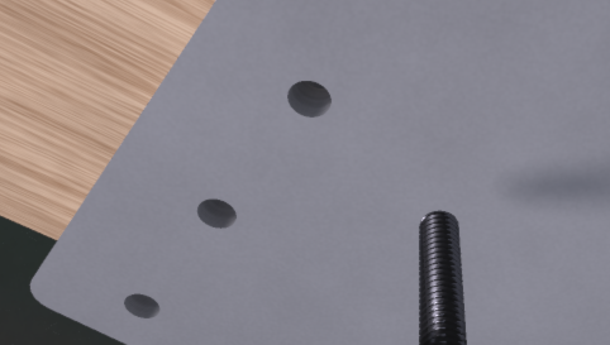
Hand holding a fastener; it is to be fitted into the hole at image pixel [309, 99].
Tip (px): (439, 224)
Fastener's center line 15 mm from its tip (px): (441, 306)
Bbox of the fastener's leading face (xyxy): [419, 209, 458, 239]
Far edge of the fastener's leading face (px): (434, 239)

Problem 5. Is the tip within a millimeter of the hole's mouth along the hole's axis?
No
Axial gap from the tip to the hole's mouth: 8 mm
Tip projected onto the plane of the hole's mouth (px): (441, 189)

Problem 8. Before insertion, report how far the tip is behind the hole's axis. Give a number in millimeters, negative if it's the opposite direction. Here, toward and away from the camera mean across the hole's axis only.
+12

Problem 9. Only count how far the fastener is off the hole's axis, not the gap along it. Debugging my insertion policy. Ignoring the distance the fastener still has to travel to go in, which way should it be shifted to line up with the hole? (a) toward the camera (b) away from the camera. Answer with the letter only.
a

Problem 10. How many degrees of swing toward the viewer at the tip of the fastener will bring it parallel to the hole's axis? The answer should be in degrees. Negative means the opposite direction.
+2.1

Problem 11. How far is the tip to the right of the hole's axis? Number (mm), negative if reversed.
+23

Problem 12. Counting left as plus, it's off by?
-23 mm
